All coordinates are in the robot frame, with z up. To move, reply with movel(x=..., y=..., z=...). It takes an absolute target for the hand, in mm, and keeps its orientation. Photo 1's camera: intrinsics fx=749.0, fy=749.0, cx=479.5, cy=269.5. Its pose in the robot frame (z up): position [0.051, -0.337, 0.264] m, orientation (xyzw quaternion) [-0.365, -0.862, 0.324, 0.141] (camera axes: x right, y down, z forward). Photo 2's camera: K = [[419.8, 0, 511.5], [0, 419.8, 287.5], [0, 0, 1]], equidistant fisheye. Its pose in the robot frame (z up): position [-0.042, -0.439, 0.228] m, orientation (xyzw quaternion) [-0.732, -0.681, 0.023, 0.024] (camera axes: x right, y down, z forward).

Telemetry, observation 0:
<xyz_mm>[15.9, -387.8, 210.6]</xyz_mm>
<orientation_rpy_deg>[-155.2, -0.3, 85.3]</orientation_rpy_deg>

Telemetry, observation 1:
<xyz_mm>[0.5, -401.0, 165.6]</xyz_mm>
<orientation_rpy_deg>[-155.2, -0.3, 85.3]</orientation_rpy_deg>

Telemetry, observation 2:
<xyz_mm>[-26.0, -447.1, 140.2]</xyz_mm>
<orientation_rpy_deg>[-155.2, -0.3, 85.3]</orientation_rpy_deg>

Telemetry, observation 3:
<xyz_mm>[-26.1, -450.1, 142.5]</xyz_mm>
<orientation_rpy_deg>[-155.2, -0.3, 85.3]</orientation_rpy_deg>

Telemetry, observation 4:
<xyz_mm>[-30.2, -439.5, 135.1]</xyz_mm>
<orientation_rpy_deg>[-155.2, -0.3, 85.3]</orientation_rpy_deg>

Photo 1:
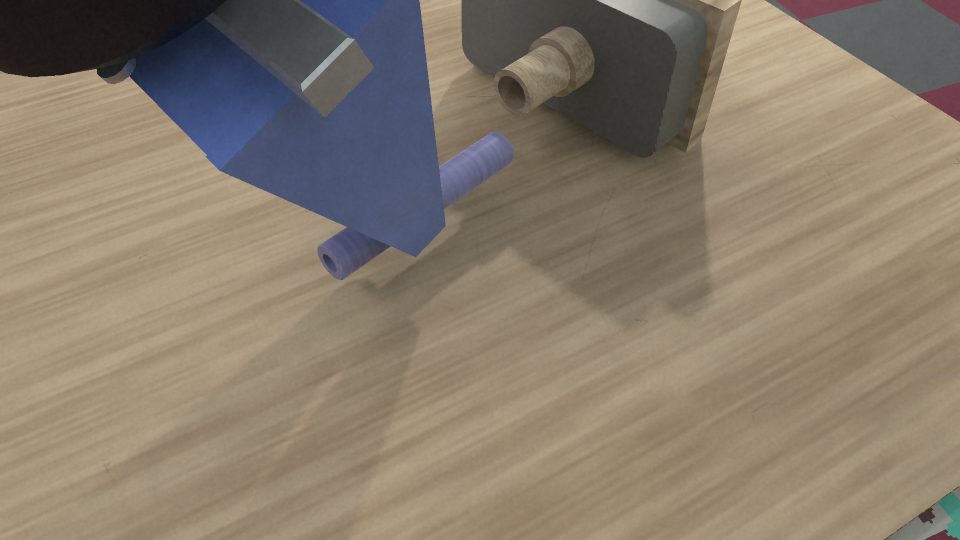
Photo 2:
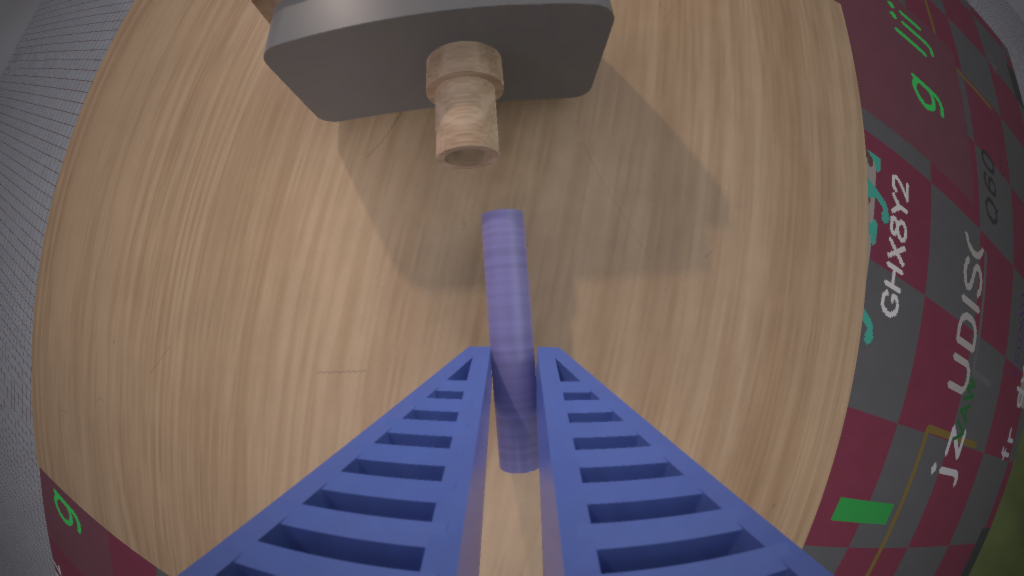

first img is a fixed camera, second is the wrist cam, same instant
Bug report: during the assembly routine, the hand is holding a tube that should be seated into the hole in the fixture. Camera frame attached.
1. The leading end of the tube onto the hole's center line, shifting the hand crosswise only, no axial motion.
movel(x=-30.2, y=-445.8, z=143.8)
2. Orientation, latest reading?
[-155.2, -0.3, 85.3]
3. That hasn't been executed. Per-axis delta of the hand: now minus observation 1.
[-30.7, -38.5, -30.5]
